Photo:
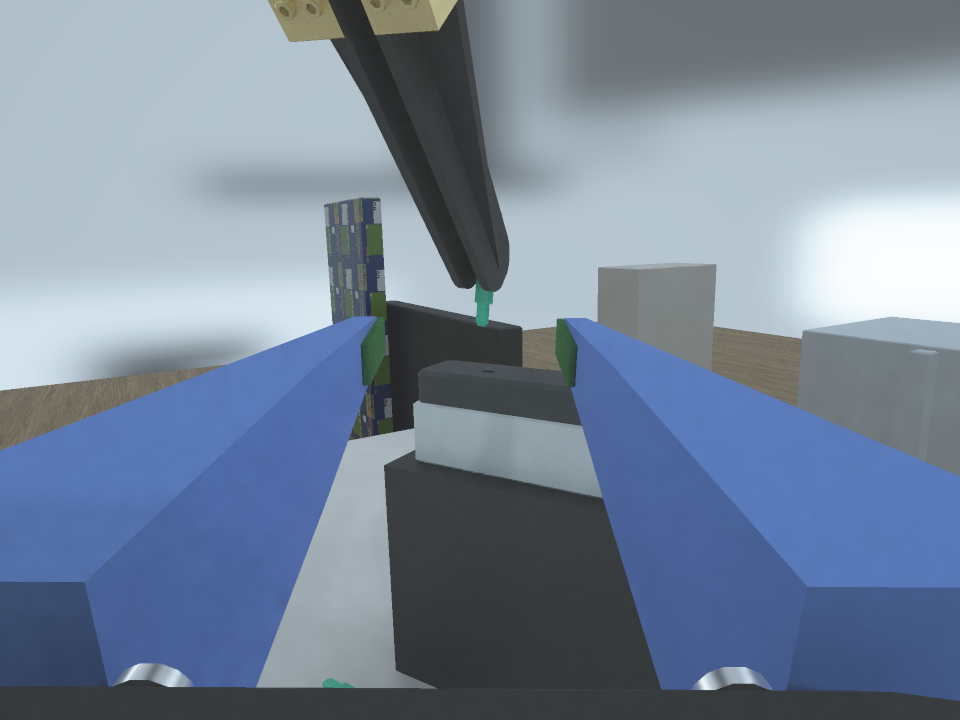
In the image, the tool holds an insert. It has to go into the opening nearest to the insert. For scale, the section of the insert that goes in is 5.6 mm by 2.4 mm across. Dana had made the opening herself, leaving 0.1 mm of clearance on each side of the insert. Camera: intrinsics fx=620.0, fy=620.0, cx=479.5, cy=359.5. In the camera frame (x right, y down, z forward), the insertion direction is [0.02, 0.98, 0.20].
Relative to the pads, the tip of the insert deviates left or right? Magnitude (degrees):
0°

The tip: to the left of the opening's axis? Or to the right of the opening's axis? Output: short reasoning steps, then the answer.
Tip at (481, 326), opening at (488, 371)
Gap along the axis ≈ 18.9 mm
Pushed straight in, it lands at (482, 373)
Its miss has a component of 5.6 px left
Scale that way ≈ 2.53 px/mm
Offset = 5.6 / 2.53 = 2.2 mm
Answer: left

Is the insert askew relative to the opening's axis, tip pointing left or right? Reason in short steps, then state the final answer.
Tip at (481, 326)
10 mm back along its center line: (483, 300)
If it were straight, that would be at (481, 300)
The difference has a component of 2.7 px right
At about 2.61 px/mm, that's 2.7 / 2.61 = 1.0 mm
Its upper end leans asin(1.0 / 10) = 6° that way, so its tip points left
Answer: left

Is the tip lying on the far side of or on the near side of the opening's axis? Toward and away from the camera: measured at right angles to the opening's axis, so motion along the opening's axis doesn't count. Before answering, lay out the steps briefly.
Tip at (481, 326), opening at (488, 371)
Gap along the axis ≈ 18.9 mm
Pushed straight in, it lands at (482, 373)
Its miss has a component of 2.3 px to the near side
Scale that way ≈ 0.55 px/mm
Offset = 2.3 / 0.55 = 4.2 mm
Answer: near side

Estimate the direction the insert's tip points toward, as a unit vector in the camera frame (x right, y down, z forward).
[-0.08, 0.98, 0.17]

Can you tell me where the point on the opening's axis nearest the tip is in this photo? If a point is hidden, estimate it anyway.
(487, 324)

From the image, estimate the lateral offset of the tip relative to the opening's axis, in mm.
4.7
